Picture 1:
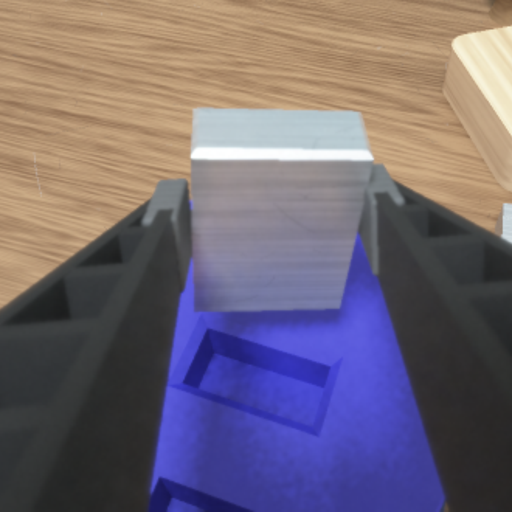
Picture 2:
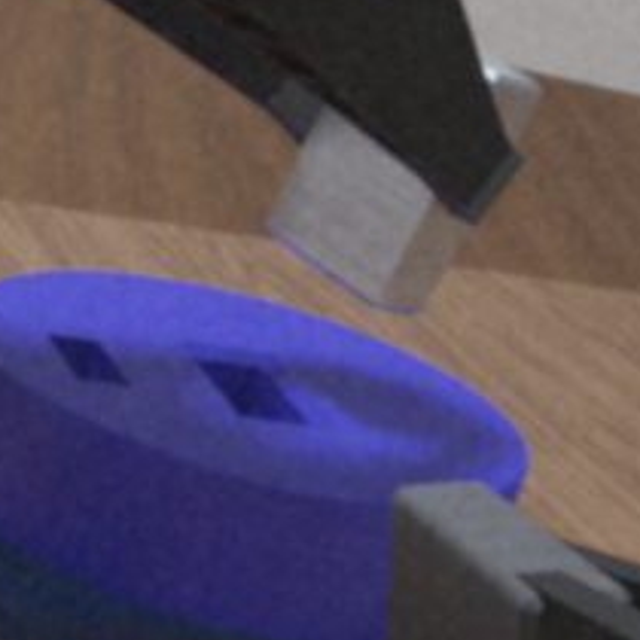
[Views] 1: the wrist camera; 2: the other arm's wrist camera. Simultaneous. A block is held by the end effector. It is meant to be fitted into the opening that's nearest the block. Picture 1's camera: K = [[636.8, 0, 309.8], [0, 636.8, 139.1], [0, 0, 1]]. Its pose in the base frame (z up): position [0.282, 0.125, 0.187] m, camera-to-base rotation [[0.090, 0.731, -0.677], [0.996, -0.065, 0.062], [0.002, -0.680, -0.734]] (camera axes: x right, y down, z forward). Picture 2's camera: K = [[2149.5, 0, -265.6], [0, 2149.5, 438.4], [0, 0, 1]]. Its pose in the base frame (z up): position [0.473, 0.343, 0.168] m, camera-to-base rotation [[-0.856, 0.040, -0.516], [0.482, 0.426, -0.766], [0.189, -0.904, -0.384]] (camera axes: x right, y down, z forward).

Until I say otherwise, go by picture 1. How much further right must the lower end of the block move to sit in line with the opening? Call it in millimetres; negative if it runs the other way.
-3.7

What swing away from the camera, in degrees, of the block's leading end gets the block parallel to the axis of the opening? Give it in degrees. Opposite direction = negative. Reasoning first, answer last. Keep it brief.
If it were straight, the block would be seen about 30° from end-on
It's seen about 37° from end-on
Its upper end leans 37 - 30 = 7° away from the camera, so its leading end points towards the camera
Answer: 7

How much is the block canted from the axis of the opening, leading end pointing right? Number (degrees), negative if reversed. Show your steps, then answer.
Leading end at [265, 287]
30 mm back along its center line: [277, 169]
If it were straight, that would be at [255, 187]
The difference has a component of 24.4 px right
At about 6.51 px/mm, that's 24.4 / 6.51 = 3.7 mm
Its upper end leans asin(3.7 / 30) = 7° that way, so its leading end points left
Answer: -7

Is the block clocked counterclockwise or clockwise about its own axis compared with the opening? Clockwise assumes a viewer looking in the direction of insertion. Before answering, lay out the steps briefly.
Across its leading end, its midline runs from [199, 289] to [330, 286]
Matched to the opening, that would run from [205, 268] to [328, 308]
So it's rolled about 23° counterclockwise
Answer: Counterclockwise

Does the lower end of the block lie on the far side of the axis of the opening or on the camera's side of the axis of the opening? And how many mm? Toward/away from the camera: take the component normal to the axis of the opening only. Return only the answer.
Far side, 6.8 mm

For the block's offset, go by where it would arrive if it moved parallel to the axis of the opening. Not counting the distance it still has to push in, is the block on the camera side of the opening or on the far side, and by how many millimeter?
On the far side, 6.8 mm.

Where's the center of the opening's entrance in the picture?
[256, 370]

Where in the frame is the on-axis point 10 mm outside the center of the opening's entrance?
[253, 348]

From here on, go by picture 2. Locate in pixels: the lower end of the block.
[339, 272]

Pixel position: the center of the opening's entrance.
[256, 383]

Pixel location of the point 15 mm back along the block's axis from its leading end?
[384, 186]

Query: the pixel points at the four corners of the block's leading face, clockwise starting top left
[268, 233], [308, 239], [412, 314], [372, 308]

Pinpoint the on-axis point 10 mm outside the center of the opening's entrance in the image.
[274, 324]

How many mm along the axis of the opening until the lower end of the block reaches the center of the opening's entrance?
19.9 mm

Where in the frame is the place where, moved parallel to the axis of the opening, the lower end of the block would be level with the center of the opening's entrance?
[301, 390]

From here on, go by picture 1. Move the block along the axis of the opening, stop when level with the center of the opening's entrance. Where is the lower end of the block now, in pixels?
[270, 336]
